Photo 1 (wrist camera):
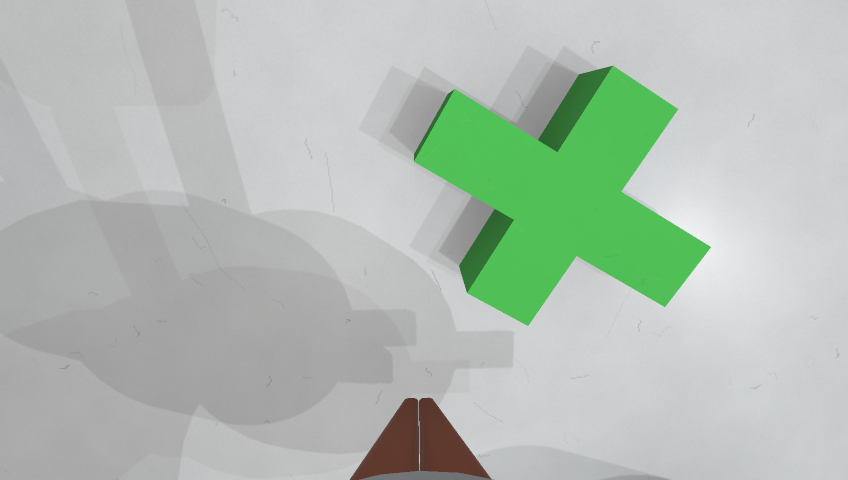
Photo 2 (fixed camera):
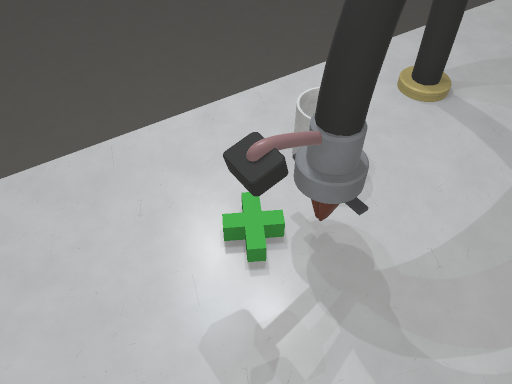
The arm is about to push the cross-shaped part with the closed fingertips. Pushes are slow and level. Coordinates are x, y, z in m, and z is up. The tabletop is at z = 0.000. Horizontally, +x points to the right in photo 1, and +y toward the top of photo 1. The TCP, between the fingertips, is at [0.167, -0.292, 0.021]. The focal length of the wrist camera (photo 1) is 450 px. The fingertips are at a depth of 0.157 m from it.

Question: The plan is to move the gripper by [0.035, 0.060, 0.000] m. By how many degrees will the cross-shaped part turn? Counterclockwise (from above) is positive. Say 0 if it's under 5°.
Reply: 0

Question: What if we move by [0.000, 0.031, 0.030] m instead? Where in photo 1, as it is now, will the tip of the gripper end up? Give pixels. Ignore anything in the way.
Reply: [420, 384]

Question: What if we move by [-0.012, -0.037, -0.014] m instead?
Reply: [389, 470]
